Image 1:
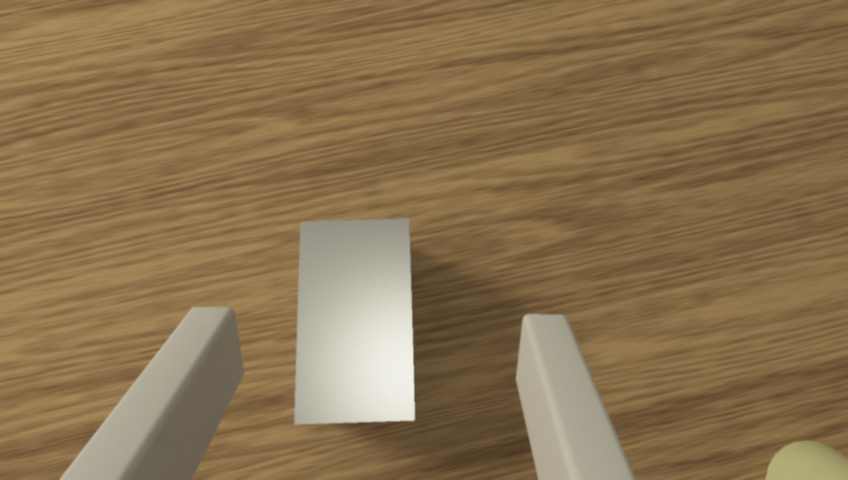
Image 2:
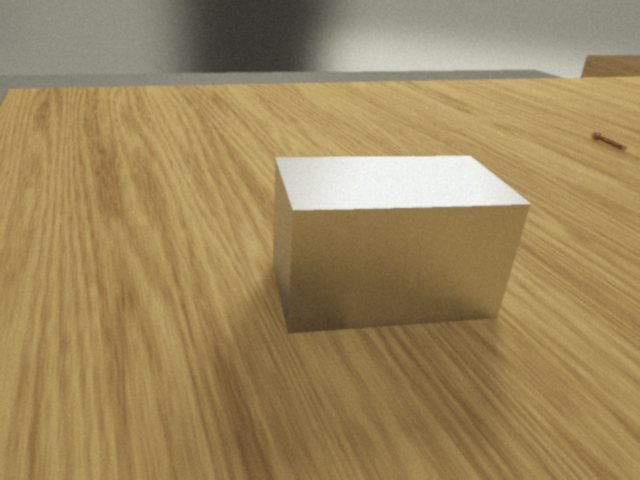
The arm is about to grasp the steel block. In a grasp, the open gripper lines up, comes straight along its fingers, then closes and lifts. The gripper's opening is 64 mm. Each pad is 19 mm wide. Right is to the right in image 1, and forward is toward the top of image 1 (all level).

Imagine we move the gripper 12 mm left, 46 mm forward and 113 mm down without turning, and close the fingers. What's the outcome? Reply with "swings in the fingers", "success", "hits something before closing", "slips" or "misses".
success

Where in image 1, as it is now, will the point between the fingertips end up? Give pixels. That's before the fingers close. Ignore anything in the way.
(375, 261)

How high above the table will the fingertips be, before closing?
11 mm

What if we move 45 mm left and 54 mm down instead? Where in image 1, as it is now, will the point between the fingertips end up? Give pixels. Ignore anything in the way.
(256, 356)

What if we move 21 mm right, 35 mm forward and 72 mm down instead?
(451, 265)

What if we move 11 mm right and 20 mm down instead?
(427, 349)
